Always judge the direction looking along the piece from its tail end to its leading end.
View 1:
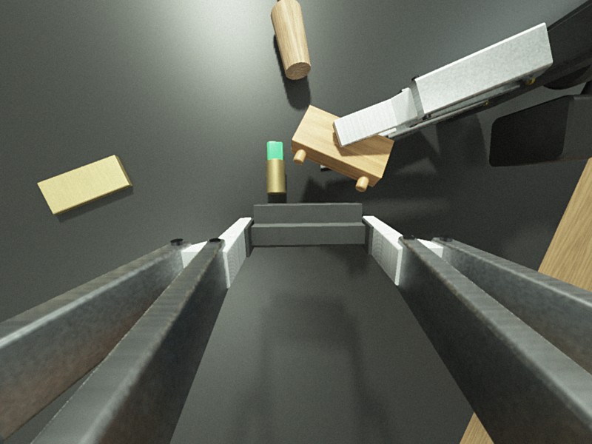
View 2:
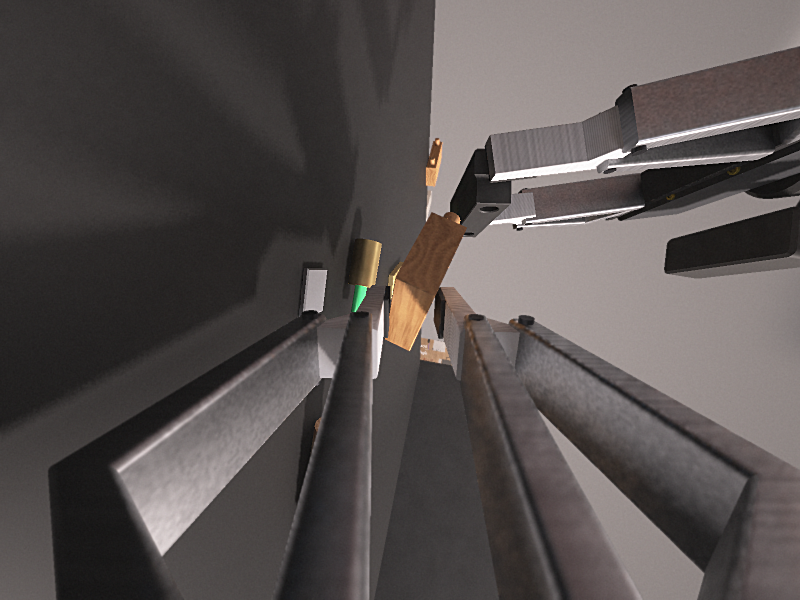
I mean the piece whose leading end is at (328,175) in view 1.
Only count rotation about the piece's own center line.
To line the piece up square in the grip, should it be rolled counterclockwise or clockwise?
counterclockwise
